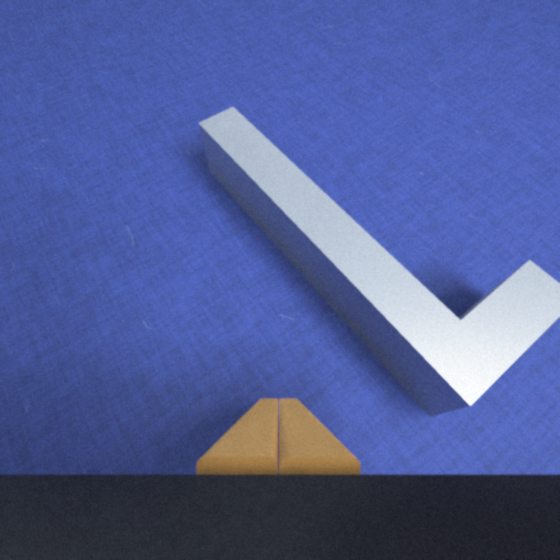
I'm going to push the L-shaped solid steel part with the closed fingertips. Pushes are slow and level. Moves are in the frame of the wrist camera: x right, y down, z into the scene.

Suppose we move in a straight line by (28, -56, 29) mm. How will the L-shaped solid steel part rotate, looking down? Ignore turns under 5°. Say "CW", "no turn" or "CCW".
no turn

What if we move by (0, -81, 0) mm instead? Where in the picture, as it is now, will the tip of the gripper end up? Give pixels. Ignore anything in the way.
(278, 151)

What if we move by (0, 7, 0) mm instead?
(278, 436)
